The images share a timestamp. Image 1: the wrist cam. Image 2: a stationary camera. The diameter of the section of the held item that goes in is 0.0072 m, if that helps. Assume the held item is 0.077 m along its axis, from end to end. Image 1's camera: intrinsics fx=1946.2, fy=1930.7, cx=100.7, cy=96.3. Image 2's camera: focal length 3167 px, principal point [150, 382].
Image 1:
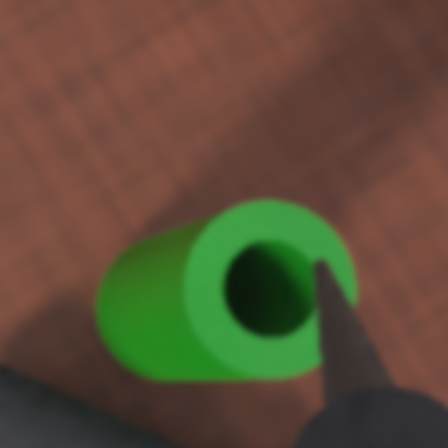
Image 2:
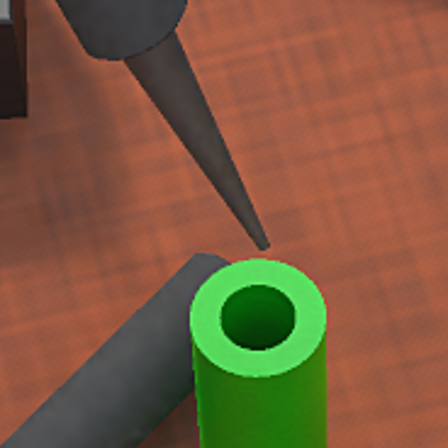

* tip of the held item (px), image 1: [320, 265]
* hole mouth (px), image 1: [270, 289]
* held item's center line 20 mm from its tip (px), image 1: [351, 369]
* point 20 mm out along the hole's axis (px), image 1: [338, 276]
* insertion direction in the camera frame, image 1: [-0.20, 0.15, 0.97]
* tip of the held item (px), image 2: [264, 246]
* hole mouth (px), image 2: [257, 317]
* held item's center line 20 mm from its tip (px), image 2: [193, 122]
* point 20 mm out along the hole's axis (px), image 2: [253, 230]
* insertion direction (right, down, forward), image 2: [0.06, 0.49, 0.87]
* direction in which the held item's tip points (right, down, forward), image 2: [0.43, 0.68, 0.60]
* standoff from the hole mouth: 16.4 mm
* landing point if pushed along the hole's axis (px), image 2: [267, 317]
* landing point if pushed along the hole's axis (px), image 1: [267, 276]
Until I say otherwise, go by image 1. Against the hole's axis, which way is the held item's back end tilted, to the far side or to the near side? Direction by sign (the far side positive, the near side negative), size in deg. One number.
-16.0
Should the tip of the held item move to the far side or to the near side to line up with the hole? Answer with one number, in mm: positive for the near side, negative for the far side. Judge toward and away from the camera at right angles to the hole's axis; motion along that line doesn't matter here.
-0.1
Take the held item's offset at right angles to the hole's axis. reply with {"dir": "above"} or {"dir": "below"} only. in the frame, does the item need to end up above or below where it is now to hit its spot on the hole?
{"dir": "below"}
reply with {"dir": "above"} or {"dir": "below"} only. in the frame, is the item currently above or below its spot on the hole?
{"dir": "above"}
